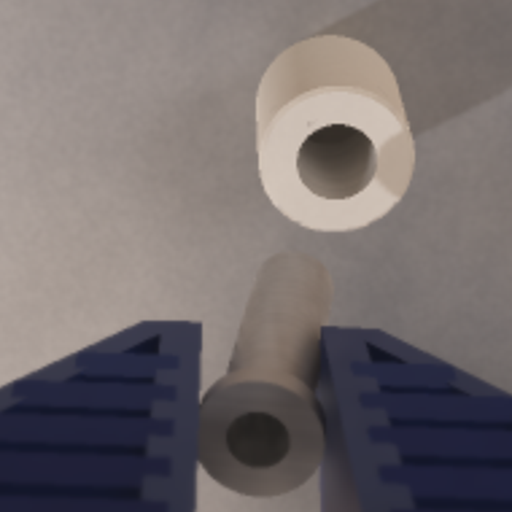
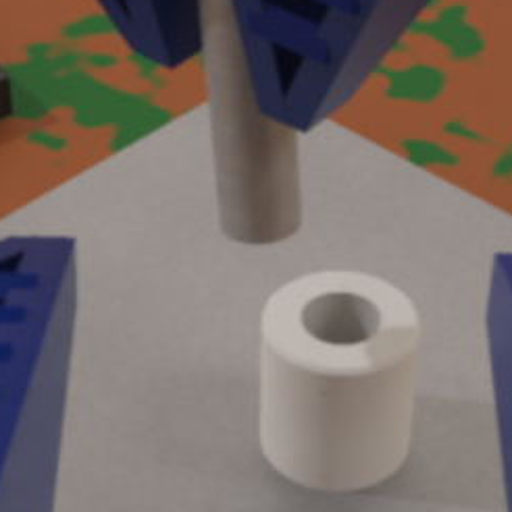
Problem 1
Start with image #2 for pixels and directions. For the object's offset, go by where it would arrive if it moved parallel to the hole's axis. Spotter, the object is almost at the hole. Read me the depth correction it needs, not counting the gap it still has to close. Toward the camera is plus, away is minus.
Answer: -2.5 mm
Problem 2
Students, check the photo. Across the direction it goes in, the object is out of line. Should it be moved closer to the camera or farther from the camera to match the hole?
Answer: Farther
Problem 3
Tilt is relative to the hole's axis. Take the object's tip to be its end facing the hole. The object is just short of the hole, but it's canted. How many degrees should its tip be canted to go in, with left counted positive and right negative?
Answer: +5°
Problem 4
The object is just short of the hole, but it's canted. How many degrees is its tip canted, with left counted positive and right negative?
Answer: -5°
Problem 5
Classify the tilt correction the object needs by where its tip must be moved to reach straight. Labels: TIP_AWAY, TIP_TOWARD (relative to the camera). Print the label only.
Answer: TIP_AWAY
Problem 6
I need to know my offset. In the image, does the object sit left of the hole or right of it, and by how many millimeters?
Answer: Left of it, 6.6 mm
